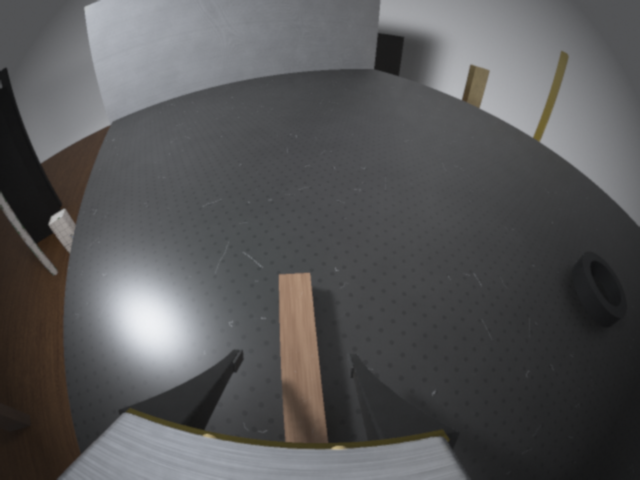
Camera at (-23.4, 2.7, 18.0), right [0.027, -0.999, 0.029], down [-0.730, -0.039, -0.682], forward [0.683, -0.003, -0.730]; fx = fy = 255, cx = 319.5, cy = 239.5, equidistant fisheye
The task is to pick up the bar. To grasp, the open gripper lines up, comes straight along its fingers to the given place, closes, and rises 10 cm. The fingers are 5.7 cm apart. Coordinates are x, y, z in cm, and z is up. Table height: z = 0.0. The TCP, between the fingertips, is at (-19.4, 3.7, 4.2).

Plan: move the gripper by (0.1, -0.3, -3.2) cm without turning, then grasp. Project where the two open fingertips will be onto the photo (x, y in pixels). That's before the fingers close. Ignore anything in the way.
(259, 367) and (345, 370)

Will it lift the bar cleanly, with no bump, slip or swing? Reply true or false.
true

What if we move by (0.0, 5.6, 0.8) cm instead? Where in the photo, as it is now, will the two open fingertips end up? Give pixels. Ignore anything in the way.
(154, 334) and (242, 348)

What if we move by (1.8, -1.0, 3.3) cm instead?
(255, 300) and (375, 302)
